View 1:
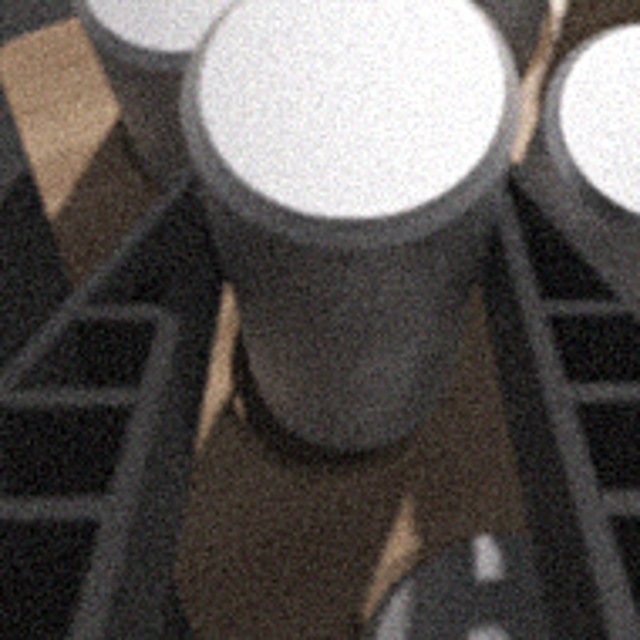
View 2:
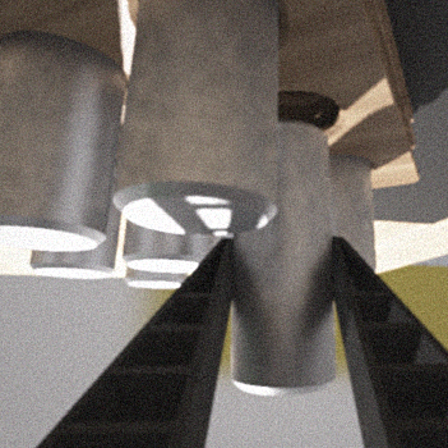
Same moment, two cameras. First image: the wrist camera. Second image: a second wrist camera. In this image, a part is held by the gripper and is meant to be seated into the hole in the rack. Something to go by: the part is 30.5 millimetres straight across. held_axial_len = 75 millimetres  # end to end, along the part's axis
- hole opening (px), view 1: (328, 359)
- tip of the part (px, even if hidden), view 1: (353, 348)
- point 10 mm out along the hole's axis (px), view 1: (327, 344)
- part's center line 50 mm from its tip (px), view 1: (351, 205)
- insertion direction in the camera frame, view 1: [-0.01, 0.45, 0.89]
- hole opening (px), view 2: (292, 121)
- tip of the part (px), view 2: (281, 136)
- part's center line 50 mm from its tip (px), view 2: (282, 292)
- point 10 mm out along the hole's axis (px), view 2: (293, 149)
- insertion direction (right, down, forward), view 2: [0.00, -0.96, 0.28]
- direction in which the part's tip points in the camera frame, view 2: [-0.01, -0.98, 0.20]
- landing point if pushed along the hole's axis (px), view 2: (281, 122)
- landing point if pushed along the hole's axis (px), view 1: (352, 356)
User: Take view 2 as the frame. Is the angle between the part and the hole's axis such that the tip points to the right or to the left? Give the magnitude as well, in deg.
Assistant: left, 0.7 degrees
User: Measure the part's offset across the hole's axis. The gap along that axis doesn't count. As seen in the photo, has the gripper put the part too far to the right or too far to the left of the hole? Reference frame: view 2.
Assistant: It has put it too far to the left.
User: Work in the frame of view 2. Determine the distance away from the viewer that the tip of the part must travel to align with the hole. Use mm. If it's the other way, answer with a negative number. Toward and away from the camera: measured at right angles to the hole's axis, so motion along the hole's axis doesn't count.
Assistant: -0.4
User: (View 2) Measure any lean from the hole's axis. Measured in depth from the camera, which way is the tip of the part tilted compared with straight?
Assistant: Toward the camera
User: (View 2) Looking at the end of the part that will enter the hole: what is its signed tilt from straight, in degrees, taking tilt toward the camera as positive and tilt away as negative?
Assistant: 4.9°
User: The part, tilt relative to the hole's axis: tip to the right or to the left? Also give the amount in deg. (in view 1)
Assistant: right, 0.8 degrees
